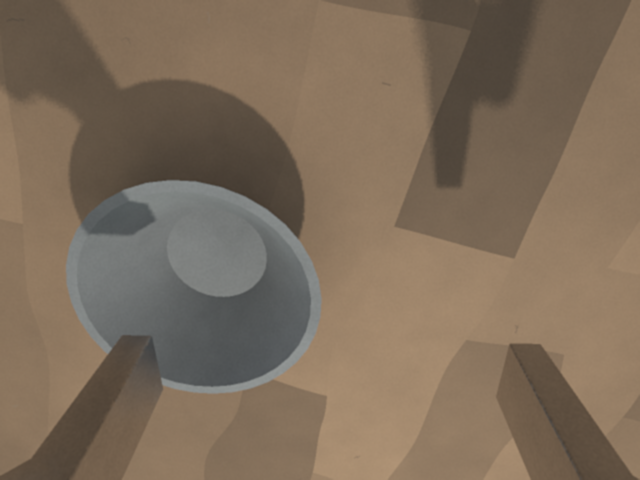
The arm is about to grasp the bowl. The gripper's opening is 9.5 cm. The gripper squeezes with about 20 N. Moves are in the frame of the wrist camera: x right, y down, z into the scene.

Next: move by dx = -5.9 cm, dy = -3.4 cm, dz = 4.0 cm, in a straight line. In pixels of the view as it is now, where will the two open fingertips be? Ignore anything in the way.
(37, 241) and (293, 245)

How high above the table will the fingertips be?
1.5 cm

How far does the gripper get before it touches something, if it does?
About 4.8 cm

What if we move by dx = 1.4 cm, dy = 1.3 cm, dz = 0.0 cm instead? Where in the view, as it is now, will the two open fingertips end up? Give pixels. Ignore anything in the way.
(209, 410) and (555, 418)

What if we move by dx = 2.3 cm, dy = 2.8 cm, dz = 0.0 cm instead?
(240, 464) and (586, 474)
